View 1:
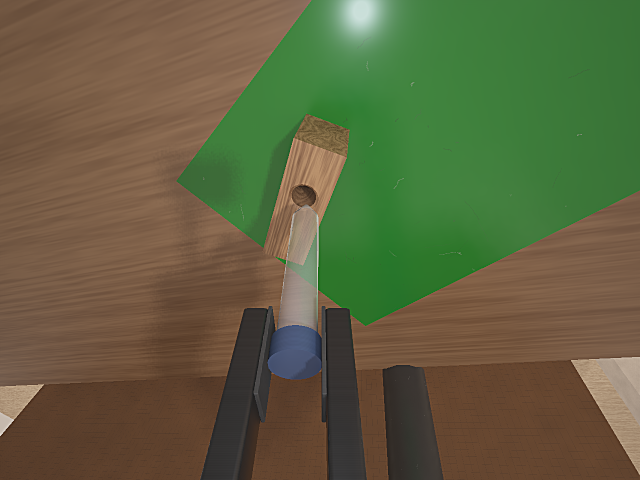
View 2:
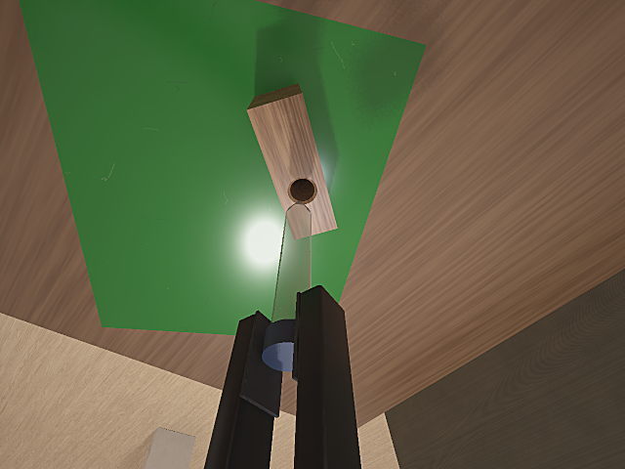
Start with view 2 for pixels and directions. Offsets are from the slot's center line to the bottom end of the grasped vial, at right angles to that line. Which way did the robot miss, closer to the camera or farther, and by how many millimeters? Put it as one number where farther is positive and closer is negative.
+2.4 mm
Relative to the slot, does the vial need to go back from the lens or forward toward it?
Forward toward the lens, 2.4 mm.
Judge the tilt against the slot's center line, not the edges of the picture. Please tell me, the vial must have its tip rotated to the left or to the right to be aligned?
To the left.
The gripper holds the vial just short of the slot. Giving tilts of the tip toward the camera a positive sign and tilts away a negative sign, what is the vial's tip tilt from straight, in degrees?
+3.5°
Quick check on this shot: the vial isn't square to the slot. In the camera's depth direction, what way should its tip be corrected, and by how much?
Away from the camera, 3.5°
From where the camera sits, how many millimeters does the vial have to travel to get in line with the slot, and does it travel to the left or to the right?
3.0 mm, to the right
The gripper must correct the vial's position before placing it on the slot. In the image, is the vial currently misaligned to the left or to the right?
To the left
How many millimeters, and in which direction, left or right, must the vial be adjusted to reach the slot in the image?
3.0 mm, right
